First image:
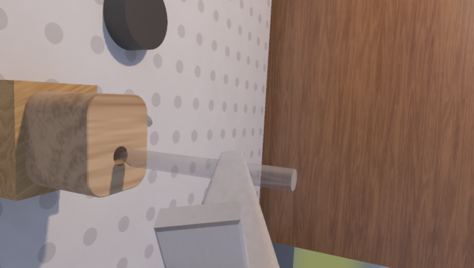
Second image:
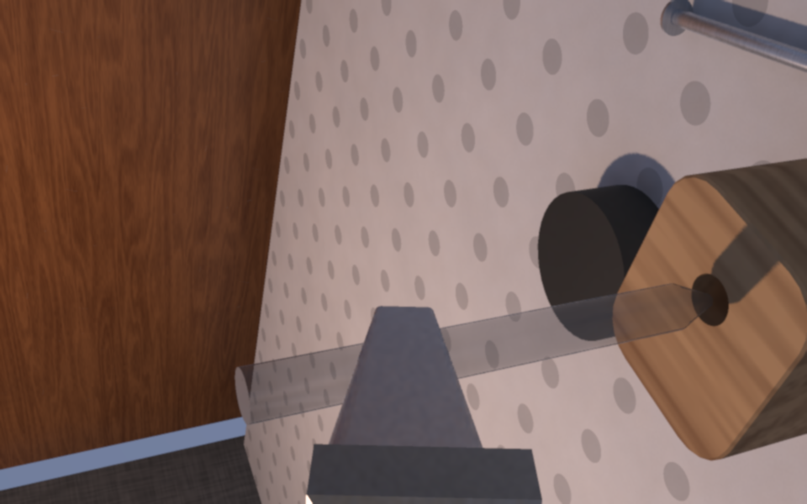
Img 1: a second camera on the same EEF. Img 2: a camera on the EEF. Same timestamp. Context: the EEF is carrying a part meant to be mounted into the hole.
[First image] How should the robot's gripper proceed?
It's lined up and straight, so slide it straight in.
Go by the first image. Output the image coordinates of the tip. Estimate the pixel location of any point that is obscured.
(120, 156)
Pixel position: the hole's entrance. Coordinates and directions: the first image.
(120, 156)
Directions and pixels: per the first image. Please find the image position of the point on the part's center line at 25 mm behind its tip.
(158, 161)
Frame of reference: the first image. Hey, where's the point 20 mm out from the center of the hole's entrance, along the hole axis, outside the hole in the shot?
(150, 159)
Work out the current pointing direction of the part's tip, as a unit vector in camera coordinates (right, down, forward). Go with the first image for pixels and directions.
[-0.91, -0.08, 0.41]
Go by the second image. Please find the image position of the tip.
(708, 299)
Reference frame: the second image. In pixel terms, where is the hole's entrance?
(709, 299)
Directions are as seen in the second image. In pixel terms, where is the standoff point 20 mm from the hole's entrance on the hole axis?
(629, 316)
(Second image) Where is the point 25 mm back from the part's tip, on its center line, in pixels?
(607, 320)
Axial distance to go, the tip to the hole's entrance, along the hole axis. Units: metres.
0.000 m
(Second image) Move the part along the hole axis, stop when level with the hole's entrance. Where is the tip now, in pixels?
(709, 299)
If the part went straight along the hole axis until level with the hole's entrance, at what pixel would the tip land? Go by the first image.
(120, 156)
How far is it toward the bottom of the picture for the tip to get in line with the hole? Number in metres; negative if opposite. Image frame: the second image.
0.000
